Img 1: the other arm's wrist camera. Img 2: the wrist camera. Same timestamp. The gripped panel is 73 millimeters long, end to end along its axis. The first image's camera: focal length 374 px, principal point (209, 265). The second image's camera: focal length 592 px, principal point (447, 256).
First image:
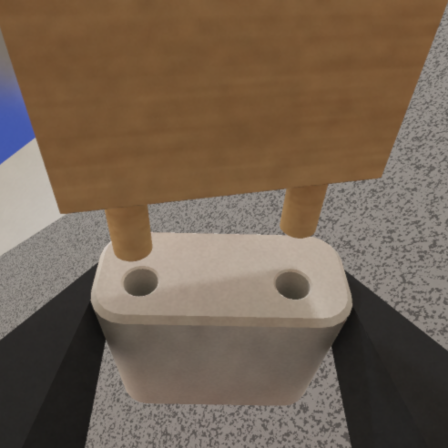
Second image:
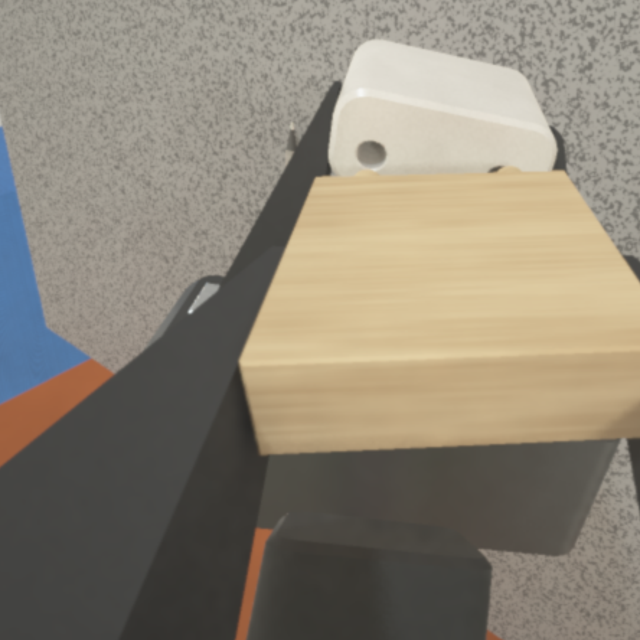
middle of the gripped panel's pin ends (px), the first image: (218, 239)
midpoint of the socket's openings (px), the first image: (216, 282)
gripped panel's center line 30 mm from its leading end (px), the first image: (225, 66)
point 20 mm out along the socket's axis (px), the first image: (221, 210)
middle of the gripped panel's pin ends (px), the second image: (438, 181)
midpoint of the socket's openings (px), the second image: (436, 168)
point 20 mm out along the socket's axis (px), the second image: (438, 208)
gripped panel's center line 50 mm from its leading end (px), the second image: (451, 298)
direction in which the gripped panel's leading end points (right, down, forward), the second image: [-0.05, -0.46, 0.88]
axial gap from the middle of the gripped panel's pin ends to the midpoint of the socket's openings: 10.9 mm
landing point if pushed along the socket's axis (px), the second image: (437, 160)
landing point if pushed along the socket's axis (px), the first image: (216, 275)
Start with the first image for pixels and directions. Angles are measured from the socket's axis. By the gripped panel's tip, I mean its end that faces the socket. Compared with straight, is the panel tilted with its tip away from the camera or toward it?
It's tilted with its tip toward the camera.
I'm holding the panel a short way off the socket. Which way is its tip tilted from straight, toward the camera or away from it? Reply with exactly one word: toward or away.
toward
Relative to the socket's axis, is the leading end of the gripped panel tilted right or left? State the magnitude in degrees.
right, 0.6°
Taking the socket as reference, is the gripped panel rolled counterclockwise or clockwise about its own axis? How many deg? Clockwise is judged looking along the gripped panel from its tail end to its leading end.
counterclockwise, 13.0°
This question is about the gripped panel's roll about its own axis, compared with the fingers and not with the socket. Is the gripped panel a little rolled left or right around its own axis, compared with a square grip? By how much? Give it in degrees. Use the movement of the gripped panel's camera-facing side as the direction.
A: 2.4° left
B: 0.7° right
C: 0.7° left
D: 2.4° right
D
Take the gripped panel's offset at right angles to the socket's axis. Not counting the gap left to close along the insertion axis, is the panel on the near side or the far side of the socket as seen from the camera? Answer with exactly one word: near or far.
far
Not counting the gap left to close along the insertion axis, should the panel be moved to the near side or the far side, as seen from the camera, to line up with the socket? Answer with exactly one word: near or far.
near
